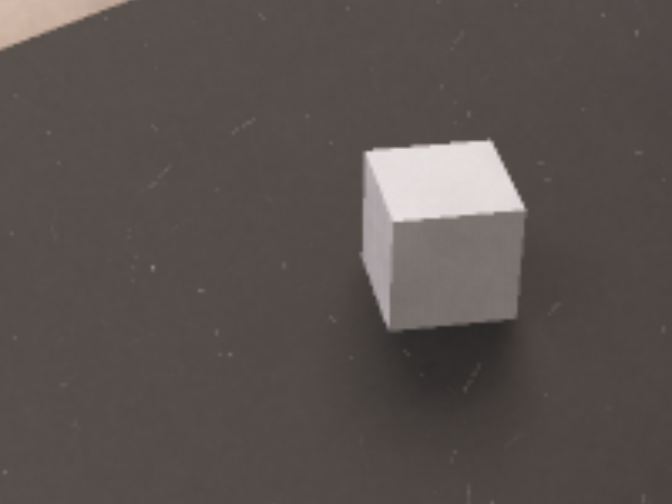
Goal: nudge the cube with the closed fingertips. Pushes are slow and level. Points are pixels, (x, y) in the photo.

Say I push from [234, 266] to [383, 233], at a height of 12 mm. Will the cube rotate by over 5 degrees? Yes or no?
Yes
